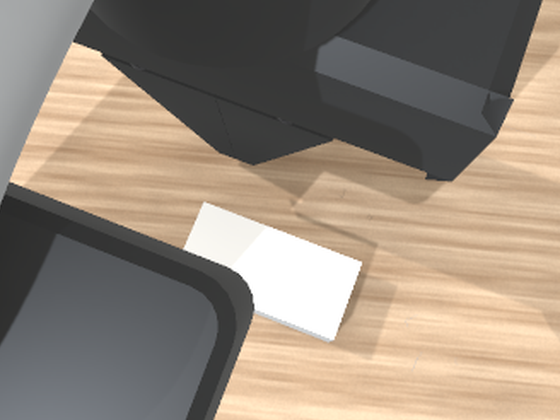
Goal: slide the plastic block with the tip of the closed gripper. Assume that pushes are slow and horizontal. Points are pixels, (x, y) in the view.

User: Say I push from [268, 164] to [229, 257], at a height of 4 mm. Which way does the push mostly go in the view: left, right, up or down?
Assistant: down

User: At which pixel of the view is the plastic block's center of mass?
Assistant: [266, 272]

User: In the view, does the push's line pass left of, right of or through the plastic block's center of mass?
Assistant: Left of it

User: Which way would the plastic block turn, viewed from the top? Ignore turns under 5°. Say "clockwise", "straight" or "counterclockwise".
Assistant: counterclockwise
